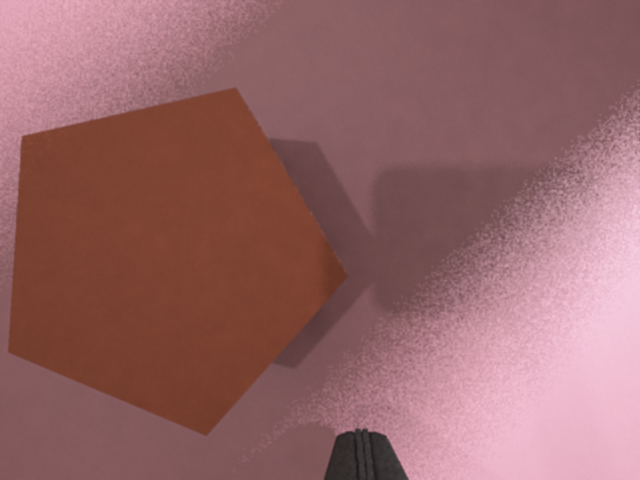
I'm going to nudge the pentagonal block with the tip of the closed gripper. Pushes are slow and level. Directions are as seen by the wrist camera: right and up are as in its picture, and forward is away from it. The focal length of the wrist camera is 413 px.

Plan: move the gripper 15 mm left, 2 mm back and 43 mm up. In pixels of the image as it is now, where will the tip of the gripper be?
(298, 266)

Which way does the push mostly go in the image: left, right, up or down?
up

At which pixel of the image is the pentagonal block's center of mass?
(199, 251)

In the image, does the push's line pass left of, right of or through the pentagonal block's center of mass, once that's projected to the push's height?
Right of it

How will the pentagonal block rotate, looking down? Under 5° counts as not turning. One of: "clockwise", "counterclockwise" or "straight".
counterclockwise

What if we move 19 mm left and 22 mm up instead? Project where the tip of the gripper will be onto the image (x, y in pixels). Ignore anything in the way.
(280, 351)

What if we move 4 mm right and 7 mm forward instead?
(372, 432)
